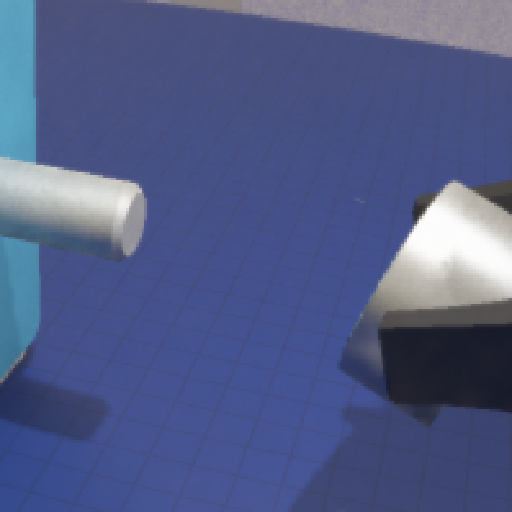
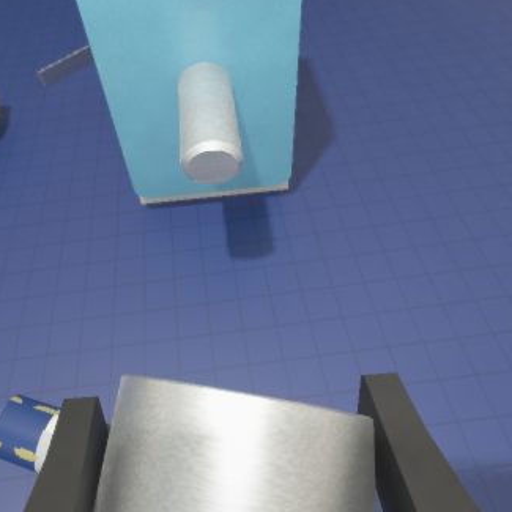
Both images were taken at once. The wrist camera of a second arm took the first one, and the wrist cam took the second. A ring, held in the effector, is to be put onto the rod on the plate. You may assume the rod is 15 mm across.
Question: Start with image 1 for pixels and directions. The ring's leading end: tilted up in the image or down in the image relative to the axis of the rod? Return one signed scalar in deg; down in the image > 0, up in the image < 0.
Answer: -19.9
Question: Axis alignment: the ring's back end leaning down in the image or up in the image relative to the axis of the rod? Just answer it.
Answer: Down
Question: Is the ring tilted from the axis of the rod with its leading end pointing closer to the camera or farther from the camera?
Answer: Farther
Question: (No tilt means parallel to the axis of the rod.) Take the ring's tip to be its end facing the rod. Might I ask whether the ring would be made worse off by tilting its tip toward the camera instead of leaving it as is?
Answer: No
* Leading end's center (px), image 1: (397, 275)
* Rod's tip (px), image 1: (134, 224)
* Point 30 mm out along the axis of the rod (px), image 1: (290, 256)
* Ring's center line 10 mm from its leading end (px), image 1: (445, 305)
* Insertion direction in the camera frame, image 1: [-0.95, -0.20, 0.23]
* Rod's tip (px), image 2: (212, 167)
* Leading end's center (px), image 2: (242, 396)
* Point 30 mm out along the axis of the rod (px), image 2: (224, 285)
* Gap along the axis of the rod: 49.4 mm
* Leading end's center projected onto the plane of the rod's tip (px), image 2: (217, 167)
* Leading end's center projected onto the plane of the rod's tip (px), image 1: (136, 221)
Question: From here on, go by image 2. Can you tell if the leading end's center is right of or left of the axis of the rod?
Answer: Right
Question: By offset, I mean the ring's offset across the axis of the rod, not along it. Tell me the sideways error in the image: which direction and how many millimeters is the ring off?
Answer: Right, 1.2 mm
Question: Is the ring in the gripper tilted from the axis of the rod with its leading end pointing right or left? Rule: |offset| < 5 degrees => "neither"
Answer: Right
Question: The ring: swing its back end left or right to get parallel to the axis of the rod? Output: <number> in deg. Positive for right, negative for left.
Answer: +13.2
